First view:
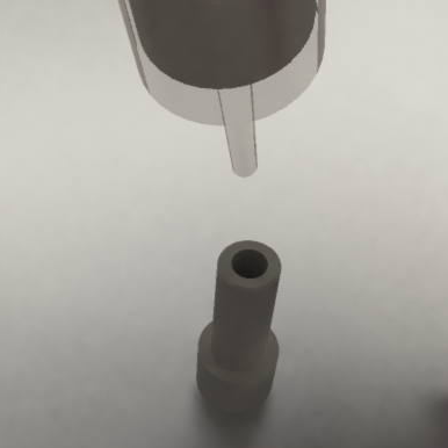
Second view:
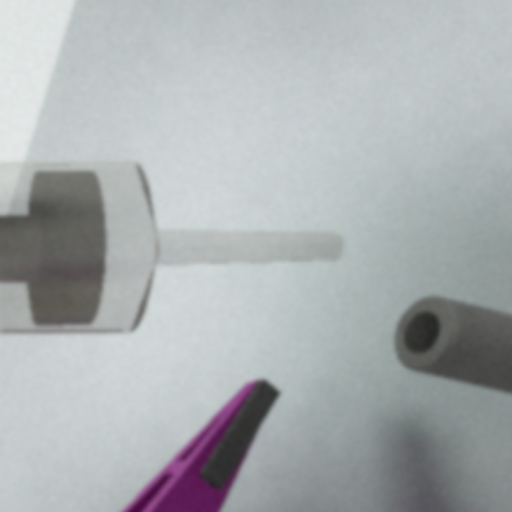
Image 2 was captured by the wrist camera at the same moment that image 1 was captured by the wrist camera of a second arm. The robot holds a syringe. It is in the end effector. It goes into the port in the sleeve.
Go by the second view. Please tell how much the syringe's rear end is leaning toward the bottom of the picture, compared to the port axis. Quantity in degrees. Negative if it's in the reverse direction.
14

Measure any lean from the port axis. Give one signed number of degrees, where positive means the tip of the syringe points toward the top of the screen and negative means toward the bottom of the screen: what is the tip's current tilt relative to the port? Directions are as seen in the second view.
14

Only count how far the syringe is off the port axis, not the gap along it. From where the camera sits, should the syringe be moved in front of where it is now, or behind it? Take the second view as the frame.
in front

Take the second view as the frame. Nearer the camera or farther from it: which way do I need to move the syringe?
Nearer the camera.

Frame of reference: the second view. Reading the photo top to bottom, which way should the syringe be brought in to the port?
Toward the bottom

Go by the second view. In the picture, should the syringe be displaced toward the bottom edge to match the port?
Yes

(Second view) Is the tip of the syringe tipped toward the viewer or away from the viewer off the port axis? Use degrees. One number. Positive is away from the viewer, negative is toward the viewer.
-1

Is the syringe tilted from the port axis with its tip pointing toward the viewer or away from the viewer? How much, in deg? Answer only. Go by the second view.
toward, 1°
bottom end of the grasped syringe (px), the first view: (244, 166)
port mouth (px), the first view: (249, 263)
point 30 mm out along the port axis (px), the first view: (272, 94)
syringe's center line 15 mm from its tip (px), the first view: (235, 97)
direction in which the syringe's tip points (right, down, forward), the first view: [0.14, 0.38, 0.91]
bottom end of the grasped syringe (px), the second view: (335, 246)
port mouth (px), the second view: (421, 332)
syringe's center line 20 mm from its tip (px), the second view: (162, 247)
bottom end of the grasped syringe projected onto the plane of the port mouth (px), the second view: (409, 264)
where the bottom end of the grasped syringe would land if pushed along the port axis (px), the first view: (239, 212)
